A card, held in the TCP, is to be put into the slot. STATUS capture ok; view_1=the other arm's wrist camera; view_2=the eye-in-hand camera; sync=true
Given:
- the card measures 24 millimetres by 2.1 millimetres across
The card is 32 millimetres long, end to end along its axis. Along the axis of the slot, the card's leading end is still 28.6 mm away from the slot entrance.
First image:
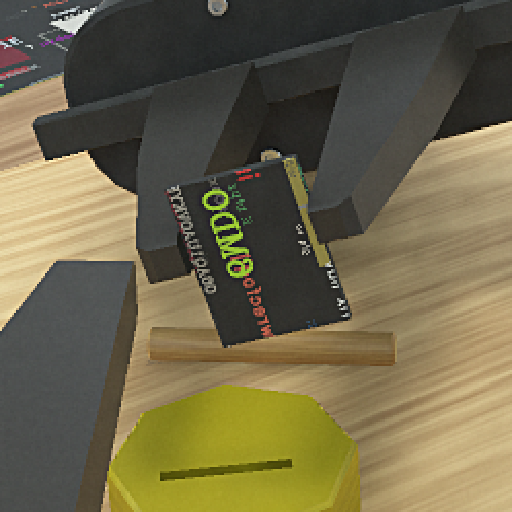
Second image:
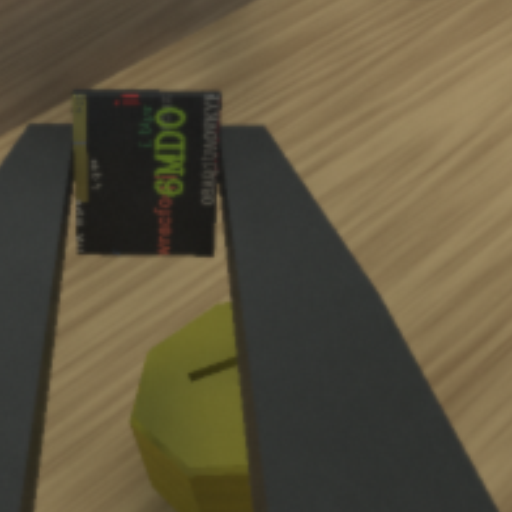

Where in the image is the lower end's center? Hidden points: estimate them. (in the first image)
(287, 331)

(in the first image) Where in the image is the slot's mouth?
(226, 469)

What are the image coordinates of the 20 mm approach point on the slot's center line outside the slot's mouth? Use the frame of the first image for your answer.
(218, 380)

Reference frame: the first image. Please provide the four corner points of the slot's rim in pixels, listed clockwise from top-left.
(160, 472), (291, 458), (292, 467), (160, 481)

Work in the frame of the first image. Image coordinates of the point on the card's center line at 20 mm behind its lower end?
(251, 232)

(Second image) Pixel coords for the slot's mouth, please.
(250, 355)

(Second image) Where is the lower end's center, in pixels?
(145, 252)

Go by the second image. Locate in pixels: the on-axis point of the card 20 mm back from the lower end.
(146, 155)

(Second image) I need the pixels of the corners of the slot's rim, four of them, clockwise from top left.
(187, 373), (309, 329), (314, 337), (190, 382)

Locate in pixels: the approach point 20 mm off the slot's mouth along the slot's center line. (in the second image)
(225, 267)

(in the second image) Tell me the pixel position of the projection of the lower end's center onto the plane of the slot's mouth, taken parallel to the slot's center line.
(185, 380)

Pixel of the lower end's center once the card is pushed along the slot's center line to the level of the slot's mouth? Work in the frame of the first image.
(295, 460)

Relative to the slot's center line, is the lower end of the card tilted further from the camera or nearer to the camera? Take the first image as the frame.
Nearer

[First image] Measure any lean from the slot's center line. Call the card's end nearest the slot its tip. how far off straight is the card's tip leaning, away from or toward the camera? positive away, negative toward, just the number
-8°

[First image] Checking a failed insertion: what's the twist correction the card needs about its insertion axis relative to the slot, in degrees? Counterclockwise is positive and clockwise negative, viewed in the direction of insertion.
13°

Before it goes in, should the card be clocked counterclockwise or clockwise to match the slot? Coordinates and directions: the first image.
counterclockwise

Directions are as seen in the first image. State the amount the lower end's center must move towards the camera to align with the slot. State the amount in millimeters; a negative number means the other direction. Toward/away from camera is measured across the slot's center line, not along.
0.9

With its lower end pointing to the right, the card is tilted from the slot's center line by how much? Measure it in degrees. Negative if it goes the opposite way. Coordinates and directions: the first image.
14

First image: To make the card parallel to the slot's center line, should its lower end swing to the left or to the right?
Left

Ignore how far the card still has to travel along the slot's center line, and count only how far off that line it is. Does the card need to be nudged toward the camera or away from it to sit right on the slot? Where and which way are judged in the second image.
Away from it

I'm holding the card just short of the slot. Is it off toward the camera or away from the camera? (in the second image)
It's off toward the camera.
